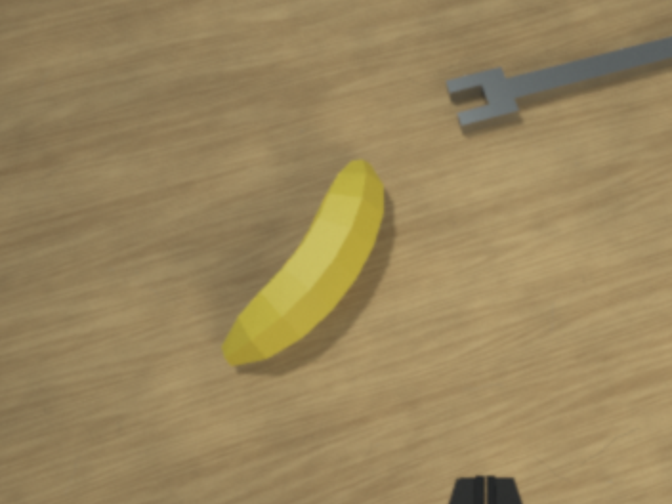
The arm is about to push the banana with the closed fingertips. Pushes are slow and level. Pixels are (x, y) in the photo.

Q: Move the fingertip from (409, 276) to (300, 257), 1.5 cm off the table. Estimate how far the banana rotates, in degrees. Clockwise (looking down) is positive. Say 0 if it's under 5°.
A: 0
